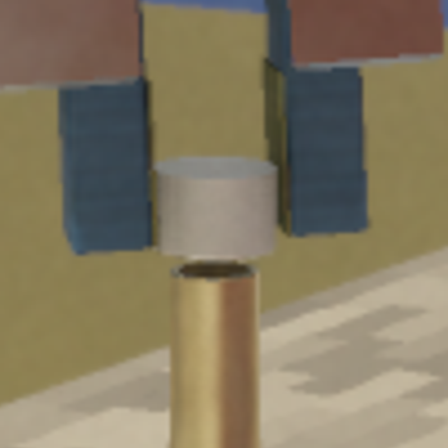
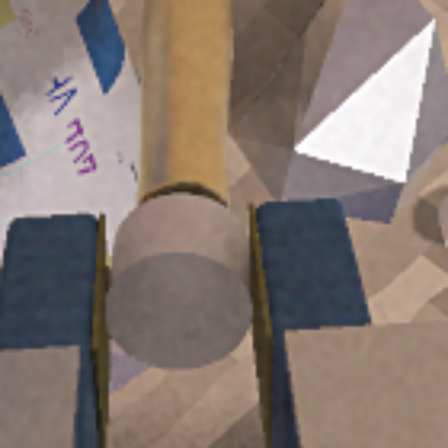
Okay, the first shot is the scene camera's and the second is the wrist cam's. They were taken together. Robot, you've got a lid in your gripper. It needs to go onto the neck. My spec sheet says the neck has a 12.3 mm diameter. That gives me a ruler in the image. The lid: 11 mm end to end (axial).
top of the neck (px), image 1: (214, 269)
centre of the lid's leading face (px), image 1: (213, 247)
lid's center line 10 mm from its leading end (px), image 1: (214, 175)
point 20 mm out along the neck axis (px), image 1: (214, 124)
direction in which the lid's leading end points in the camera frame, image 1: [-0.02, 1.00, -0.01]
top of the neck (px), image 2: (182, 221)
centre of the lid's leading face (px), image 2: (181, 249)
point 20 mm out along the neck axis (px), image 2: (180, 337)
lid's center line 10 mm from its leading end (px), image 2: (178, 306)
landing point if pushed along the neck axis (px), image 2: (182, 236)
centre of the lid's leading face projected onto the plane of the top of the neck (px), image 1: (213, 266)
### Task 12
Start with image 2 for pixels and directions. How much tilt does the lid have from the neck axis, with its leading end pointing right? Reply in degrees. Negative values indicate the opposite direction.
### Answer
+1
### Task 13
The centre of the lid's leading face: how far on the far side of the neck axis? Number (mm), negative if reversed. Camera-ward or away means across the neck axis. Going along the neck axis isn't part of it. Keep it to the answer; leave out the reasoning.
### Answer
+2.3
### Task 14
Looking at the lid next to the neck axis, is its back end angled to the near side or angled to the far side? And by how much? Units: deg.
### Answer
0°
